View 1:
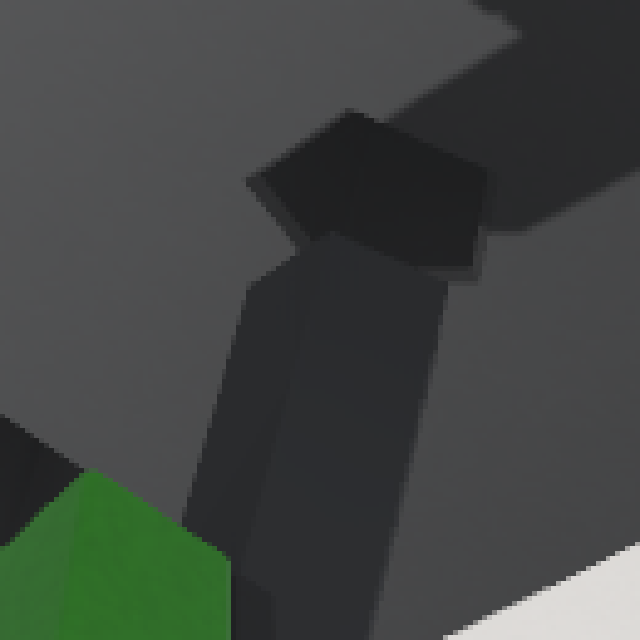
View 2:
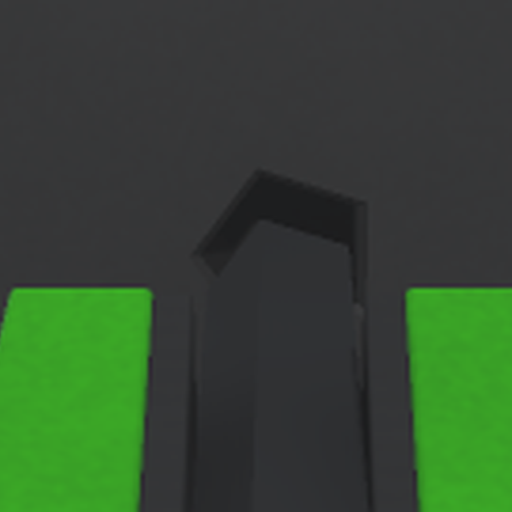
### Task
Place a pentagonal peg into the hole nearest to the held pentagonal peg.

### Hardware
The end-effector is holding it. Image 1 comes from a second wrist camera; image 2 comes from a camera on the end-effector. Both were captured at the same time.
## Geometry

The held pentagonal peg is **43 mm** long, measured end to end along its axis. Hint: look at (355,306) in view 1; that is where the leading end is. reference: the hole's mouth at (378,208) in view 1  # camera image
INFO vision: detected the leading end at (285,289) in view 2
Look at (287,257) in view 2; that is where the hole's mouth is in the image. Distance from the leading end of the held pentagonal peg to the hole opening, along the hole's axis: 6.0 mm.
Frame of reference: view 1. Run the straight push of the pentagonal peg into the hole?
Yes. It's lined up and straight, so slide it straight in.
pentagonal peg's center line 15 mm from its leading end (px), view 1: (287,570)
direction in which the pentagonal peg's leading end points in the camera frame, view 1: [0.22, -0.77, 0.60]
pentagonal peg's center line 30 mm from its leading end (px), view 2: (285,494)
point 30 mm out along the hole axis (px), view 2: (289,446)
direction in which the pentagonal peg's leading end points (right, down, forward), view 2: [0.00, -0.30, 0.95]
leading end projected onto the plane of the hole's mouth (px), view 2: (285,257)
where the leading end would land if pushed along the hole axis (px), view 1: (380,209)
